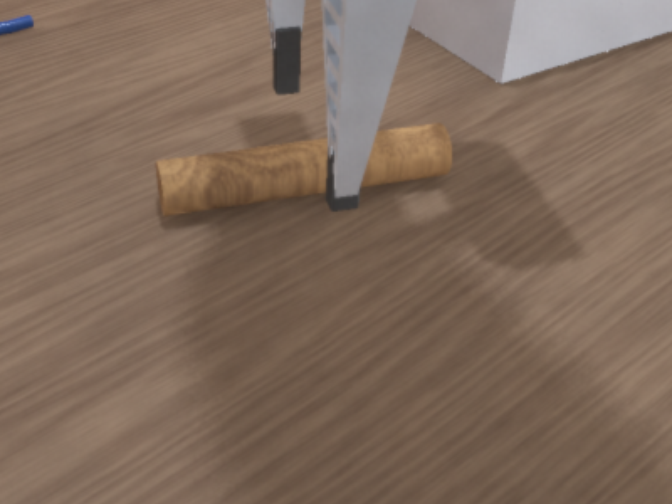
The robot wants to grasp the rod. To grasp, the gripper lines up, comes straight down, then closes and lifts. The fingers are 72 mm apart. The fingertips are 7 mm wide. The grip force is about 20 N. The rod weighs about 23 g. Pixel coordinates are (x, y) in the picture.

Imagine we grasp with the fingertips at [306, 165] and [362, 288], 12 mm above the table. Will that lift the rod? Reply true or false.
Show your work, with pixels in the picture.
Way in: a finger hits the rod at [315, 143].
Answer: false
